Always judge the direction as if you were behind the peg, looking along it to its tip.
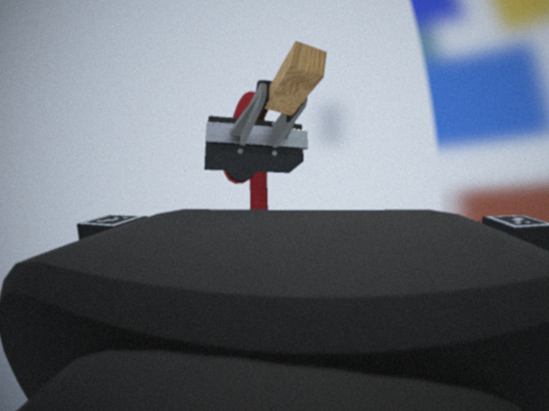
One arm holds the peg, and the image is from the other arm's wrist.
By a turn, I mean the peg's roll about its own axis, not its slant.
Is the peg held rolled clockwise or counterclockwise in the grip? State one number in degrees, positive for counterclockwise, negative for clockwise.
9.6

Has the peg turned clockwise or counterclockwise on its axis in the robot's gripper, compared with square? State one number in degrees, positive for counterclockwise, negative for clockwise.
9.6
